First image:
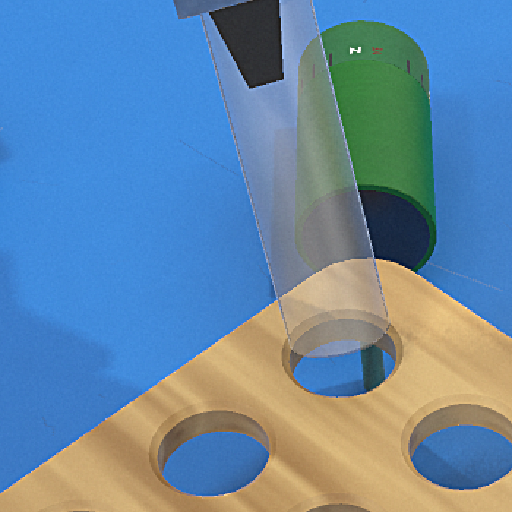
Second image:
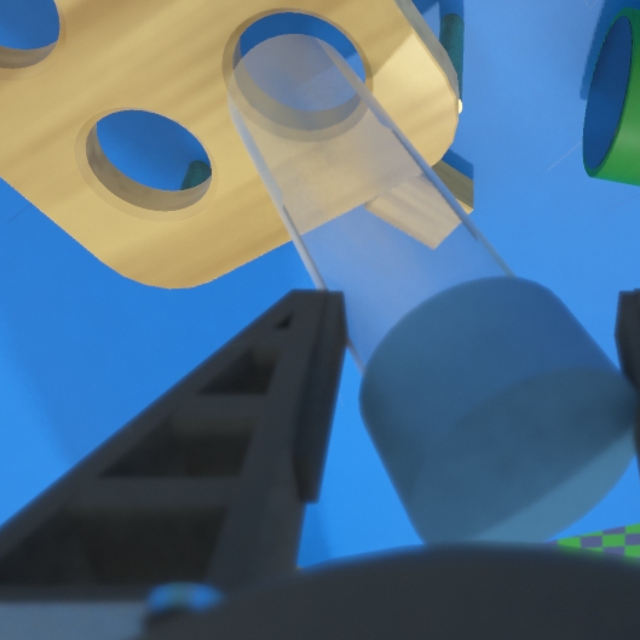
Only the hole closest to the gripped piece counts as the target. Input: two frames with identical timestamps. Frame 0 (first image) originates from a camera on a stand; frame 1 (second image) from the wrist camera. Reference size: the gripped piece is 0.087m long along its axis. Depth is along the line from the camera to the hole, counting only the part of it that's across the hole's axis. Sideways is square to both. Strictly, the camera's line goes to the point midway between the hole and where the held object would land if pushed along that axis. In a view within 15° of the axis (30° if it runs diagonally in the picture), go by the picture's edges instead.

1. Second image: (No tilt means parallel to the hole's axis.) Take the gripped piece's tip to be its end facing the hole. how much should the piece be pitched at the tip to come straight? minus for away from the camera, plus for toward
+14°
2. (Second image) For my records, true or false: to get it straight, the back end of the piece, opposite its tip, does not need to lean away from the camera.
False
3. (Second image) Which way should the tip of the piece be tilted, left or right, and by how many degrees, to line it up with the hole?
Right, 21 degrees
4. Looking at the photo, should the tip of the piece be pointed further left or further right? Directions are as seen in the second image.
It should be pointed further right.
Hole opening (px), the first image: (342, 352)
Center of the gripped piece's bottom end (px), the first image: (341, 337)
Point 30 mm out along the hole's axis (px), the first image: (330, 245)
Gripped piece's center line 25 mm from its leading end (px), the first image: (311, 222)
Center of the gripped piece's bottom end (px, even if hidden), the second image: (291, 94)
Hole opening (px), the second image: (298, 78)
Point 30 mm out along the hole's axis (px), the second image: (268, 187)
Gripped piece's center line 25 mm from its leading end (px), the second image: (337, 166)
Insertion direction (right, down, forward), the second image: [-0.02, -0.71, 0.71]
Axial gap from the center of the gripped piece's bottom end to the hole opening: 4.9 mm
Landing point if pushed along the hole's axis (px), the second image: (295, 78)
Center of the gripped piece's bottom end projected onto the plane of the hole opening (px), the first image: (342, 354)
